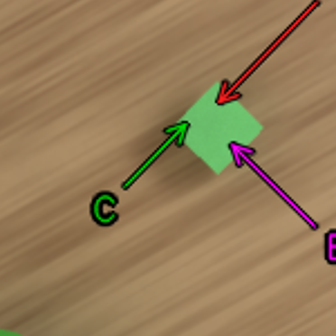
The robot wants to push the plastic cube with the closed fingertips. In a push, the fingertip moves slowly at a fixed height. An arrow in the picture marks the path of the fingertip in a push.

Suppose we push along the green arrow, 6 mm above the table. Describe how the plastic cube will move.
It slides, and turns clockwise by about 30° (seen from above).
